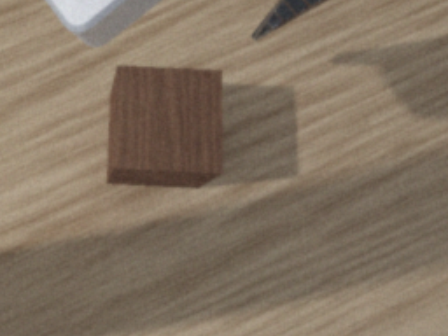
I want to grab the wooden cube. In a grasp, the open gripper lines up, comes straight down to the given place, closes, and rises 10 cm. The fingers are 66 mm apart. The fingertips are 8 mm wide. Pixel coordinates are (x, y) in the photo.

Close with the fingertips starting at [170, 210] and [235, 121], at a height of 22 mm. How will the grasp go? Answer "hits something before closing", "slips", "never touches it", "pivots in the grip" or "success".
slips
